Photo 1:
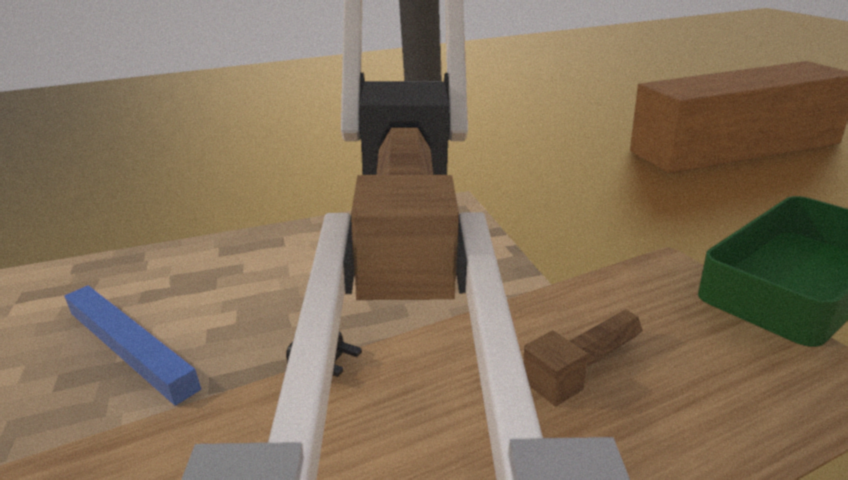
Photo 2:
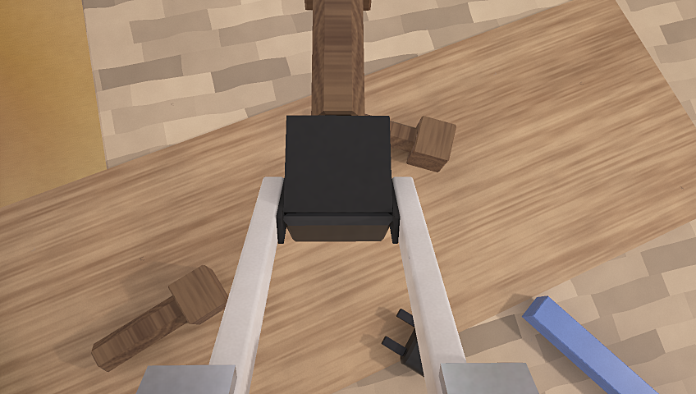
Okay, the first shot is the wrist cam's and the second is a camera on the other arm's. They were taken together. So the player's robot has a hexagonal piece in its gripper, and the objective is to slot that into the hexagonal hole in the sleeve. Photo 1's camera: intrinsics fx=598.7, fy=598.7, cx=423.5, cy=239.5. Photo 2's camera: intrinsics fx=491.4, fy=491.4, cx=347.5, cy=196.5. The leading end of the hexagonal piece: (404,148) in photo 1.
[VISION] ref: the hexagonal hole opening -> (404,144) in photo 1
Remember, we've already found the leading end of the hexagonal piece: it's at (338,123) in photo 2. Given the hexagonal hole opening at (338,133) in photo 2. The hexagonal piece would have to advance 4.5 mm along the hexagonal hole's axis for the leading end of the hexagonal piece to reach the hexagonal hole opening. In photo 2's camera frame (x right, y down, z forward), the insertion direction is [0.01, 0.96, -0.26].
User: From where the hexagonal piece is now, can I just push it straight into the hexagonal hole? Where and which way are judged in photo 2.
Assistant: Yes. It's lined up and straight, so guide it straight in.
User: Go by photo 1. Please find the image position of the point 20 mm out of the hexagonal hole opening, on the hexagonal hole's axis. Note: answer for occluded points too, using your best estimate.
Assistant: (404,162)
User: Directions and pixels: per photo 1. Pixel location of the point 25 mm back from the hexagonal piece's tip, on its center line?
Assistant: (404,171)
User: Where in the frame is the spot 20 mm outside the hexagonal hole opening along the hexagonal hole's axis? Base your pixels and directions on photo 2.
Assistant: (338,87)
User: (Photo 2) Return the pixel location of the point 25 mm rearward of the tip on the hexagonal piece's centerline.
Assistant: (338,66)
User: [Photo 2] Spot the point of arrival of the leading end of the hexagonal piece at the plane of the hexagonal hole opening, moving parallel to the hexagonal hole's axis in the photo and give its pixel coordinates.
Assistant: (338,133)
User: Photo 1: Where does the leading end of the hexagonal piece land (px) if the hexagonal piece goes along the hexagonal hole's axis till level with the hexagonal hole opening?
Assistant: (404,144)
